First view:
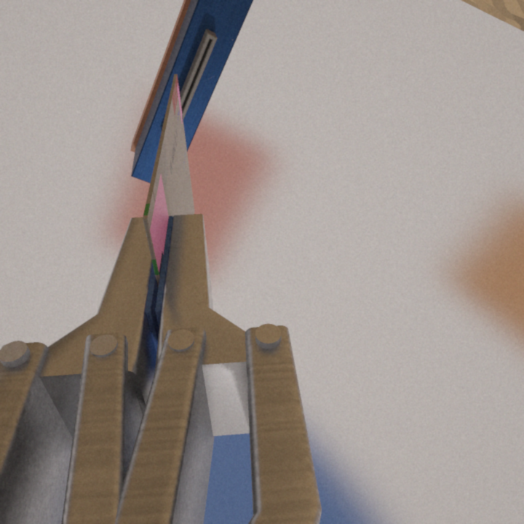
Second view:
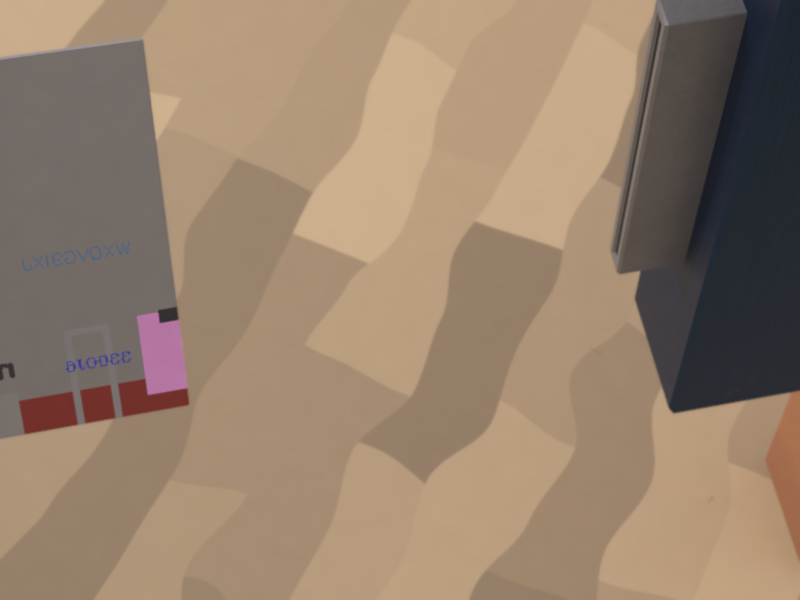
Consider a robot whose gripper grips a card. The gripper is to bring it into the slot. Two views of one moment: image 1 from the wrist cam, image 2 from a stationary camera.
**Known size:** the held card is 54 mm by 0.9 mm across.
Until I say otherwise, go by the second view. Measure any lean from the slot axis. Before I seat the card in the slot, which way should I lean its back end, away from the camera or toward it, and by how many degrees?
Away from the camera, by 5 degrees.
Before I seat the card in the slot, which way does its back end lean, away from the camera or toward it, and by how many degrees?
Toward the camera, by 5 degrees.
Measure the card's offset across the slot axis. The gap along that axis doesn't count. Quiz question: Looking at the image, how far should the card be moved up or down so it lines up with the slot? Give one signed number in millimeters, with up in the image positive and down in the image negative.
+0.6 mm
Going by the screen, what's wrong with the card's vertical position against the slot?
It's low
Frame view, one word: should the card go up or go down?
up
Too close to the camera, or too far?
Too close.
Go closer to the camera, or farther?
Farther.
